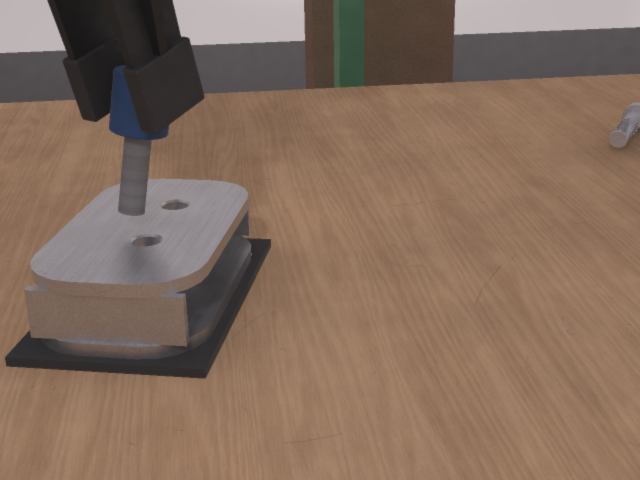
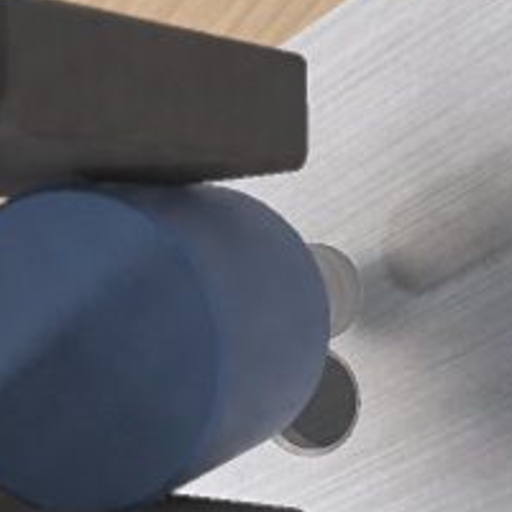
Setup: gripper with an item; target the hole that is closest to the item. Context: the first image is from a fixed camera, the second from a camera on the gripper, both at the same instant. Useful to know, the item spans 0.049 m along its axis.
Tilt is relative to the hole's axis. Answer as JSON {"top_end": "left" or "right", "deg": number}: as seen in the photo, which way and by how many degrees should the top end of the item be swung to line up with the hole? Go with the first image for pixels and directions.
{"top_end": "left", "deg": 10}

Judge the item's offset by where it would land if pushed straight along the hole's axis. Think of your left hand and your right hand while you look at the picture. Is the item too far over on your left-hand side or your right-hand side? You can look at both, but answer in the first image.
It's too far over on the left-hand side.

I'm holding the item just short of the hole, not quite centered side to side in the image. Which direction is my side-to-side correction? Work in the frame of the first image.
Rightward.

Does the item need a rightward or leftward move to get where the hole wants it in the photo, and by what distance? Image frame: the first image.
Rightward, 4 mm

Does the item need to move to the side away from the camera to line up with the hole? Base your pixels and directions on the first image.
No

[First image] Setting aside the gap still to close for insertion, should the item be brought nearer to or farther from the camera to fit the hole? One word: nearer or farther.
nearer

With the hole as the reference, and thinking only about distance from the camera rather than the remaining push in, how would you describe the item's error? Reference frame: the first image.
Further from the camera than the target
